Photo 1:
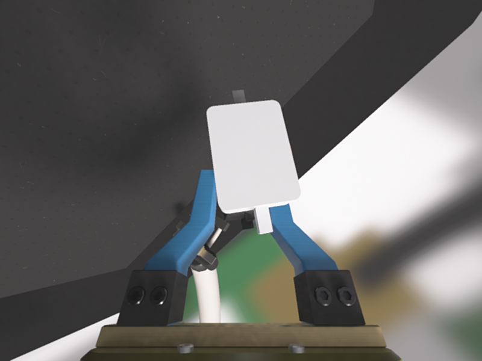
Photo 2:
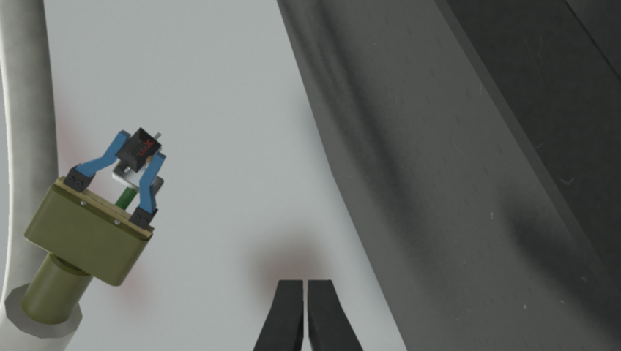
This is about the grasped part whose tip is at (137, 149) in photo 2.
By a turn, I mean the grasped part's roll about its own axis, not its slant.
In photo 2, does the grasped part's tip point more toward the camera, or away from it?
Toward

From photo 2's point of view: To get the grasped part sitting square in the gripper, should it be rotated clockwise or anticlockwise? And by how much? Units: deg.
9 deg anticlockwise

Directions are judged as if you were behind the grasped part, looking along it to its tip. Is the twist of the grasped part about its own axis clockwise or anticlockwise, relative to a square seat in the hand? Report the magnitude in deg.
9 deg anticlockwise

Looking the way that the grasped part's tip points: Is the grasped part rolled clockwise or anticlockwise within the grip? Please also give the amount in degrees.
9 deg anticlockwise
